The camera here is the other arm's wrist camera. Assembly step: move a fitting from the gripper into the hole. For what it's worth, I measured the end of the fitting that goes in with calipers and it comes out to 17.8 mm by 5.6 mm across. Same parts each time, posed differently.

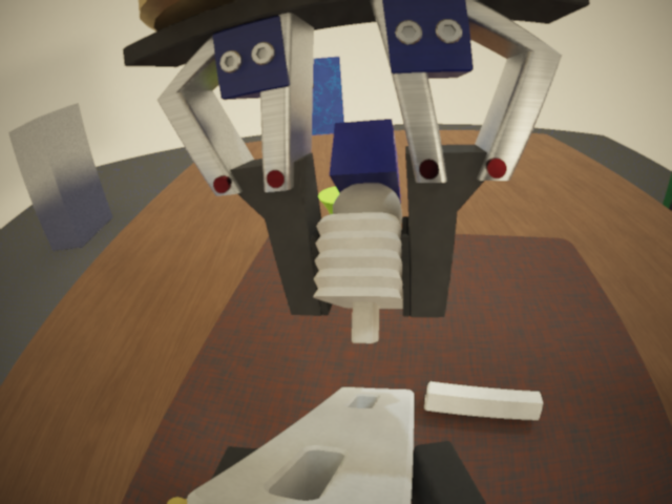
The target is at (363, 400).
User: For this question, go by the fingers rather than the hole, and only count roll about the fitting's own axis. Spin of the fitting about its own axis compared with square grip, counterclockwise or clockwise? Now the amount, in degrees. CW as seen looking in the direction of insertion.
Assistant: 0.0 deg

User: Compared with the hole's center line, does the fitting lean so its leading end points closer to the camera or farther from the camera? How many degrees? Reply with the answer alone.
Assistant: 0.0 deg

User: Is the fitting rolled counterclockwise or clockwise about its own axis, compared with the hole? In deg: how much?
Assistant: 0.0 deg

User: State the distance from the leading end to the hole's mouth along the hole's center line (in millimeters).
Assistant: 17

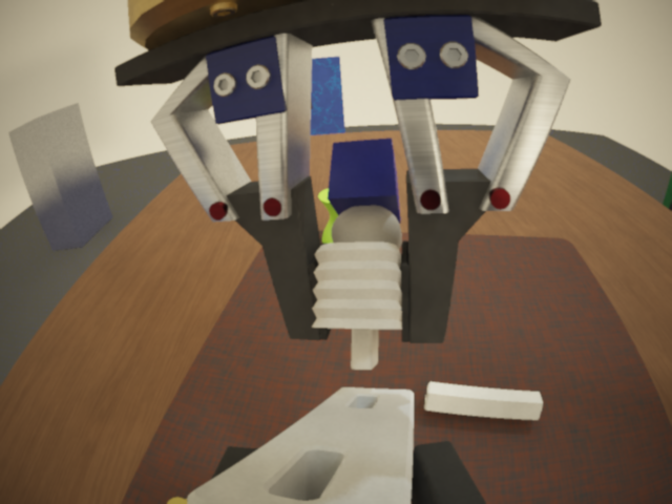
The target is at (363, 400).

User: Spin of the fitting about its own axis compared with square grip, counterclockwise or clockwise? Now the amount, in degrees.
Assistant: 0.0 deg

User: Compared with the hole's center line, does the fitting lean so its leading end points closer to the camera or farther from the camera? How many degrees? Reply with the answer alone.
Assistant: 0.0 deg

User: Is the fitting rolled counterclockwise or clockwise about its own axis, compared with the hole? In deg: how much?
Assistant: 0.0 deg

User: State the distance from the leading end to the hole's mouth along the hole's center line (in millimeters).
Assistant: 10

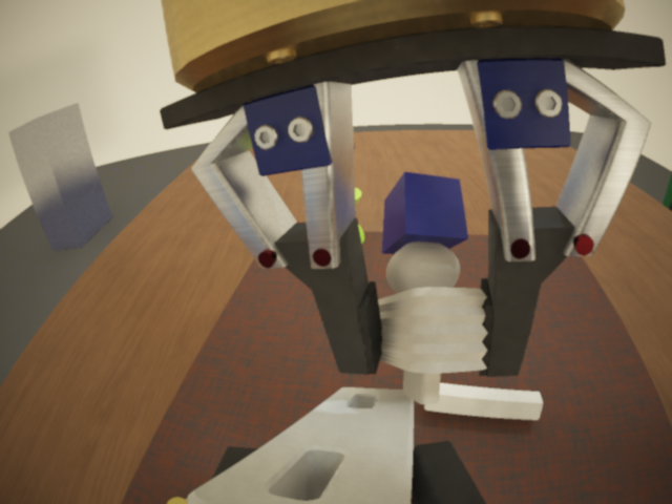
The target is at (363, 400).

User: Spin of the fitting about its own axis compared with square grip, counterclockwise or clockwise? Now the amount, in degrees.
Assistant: 26.9 deg counterclockwise

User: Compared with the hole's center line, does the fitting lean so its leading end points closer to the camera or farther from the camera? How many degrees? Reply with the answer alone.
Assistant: 0.0 deg

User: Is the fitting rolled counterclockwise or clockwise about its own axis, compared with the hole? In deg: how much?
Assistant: 20.0 deg counterclockwise

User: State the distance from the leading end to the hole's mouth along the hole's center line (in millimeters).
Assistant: 0

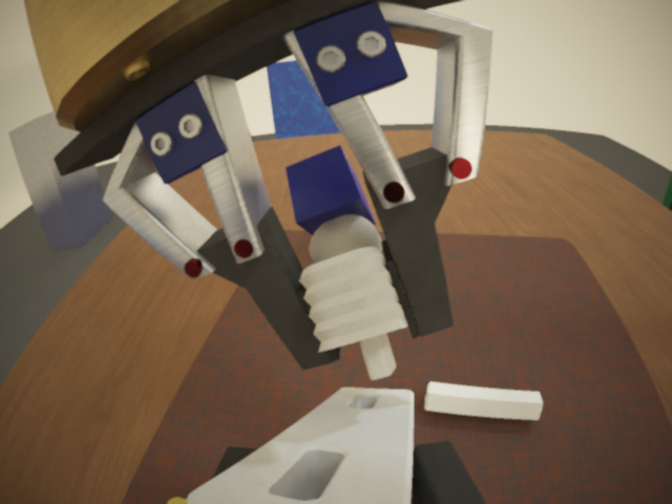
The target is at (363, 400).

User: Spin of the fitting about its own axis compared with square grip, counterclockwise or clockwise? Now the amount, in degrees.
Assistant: 0.5 deg clockwise

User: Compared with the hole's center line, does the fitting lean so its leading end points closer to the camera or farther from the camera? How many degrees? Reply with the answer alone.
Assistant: 1.4 deg closer

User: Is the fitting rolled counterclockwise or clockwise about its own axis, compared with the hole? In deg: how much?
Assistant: 2.5 deg clockwise

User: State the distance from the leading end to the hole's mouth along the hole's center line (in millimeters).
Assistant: 8

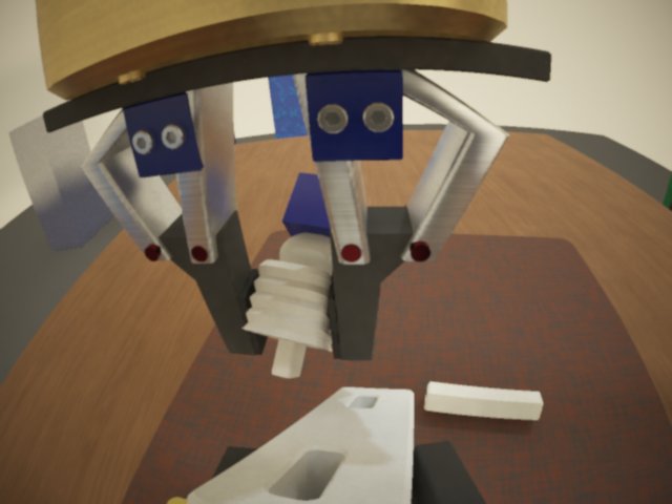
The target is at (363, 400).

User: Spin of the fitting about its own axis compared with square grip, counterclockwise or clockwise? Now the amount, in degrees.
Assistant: 0.6 deg counterclockwise

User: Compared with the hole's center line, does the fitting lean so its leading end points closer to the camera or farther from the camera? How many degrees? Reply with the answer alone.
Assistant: 4.9 deg closer

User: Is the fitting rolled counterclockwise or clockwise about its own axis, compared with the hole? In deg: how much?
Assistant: 7.0 deg counterclockwise

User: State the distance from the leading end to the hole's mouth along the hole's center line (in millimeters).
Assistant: 5

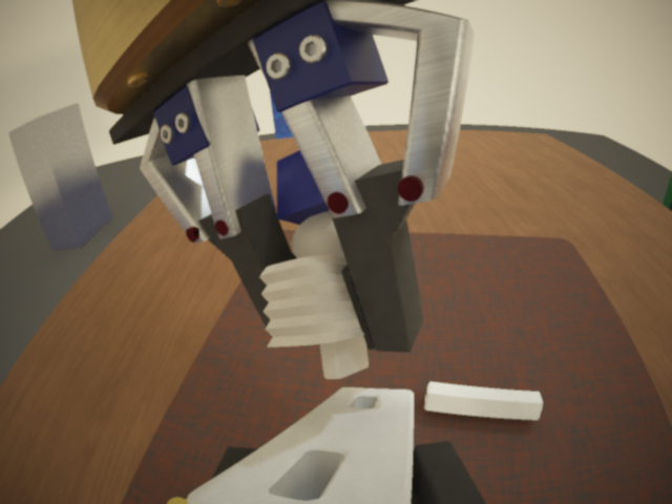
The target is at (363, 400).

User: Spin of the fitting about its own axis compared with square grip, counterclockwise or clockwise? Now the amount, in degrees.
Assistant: 0.2 deg counterclockwise

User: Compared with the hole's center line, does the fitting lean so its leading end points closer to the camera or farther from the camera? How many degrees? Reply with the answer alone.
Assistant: 2.0 deg farther

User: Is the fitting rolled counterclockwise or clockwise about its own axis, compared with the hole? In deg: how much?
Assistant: 19.7 deg clockwise

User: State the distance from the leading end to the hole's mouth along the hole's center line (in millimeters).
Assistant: 8
